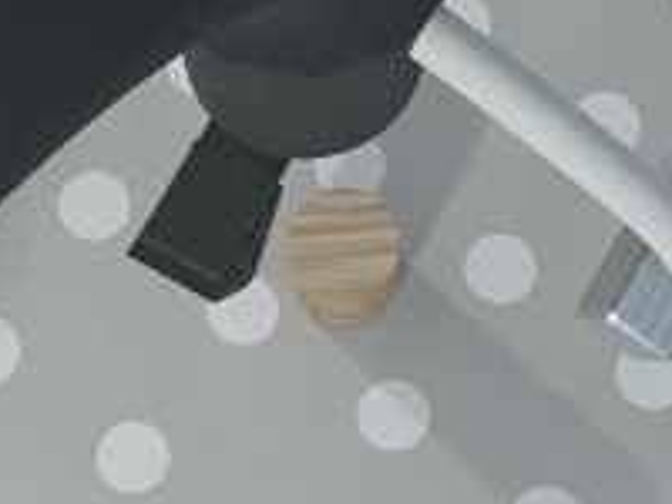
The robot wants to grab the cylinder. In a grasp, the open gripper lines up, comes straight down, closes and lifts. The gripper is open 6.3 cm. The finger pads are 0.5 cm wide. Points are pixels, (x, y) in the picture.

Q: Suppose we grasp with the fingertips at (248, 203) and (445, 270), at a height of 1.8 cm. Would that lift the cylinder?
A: Yes
